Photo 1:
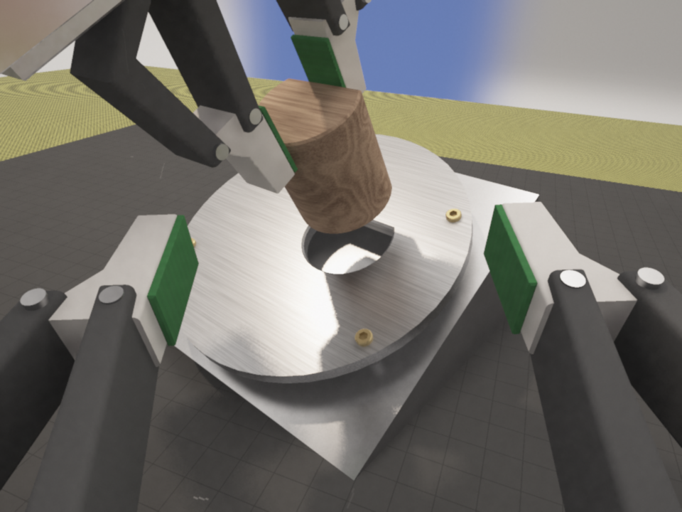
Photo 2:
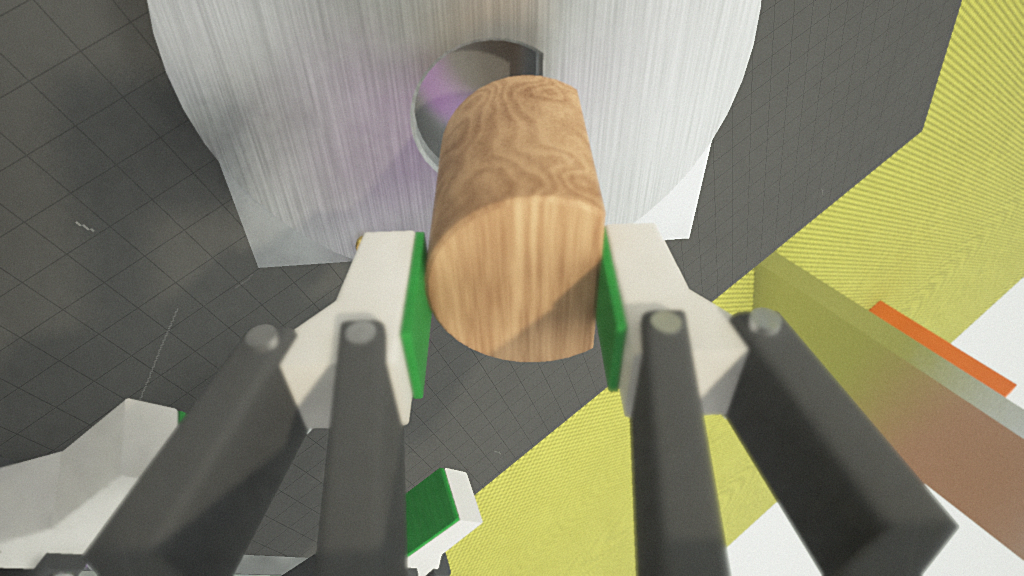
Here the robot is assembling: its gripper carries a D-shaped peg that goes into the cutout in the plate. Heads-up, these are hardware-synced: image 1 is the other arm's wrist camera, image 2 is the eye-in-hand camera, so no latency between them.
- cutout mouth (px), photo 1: (346, 235)
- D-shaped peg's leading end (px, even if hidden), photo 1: (345, 196)
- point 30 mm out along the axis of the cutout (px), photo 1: (328, 187)
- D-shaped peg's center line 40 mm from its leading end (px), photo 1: (313, 124)
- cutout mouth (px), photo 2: (493, 120)
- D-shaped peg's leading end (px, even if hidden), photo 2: (525, 155)
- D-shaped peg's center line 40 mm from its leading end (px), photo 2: (533, 259)
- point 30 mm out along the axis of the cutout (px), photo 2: (503, 181)
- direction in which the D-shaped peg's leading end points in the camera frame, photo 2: [-0.02, -0.67, 0.74]
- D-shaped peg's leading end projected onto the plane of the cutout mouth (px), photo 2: (517, 120)
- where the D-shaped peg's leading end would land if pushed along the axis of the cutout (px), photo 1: (355, 225)

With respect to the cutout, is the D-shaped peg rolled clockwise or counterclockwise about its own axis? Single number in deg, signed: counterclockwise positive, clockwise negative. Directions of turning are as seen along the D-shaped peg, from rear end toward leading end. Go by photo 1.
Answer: 1

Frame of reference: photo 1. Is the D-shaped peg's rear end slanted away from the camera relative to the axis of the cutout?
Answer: no

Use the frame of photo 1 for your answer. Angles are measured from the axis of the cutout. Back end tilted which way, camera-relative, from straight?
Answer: Toward the camera.

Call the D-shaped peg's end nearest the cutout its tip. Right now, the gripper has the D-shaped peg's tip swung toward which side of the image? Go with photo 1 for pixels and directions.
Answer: Right

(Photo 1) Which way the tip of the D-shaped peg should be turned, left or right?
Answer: It should be turned to the left.

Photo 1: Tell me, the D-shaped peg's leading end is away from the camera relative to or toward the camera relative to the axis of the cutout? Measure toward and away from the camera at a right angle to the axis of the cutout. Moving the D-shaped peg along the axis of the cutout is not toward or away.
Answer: away

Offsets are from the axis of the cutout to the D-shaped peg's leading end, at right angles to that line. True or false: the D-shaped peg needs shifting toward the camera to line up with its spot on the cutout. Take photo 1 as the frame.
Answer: True
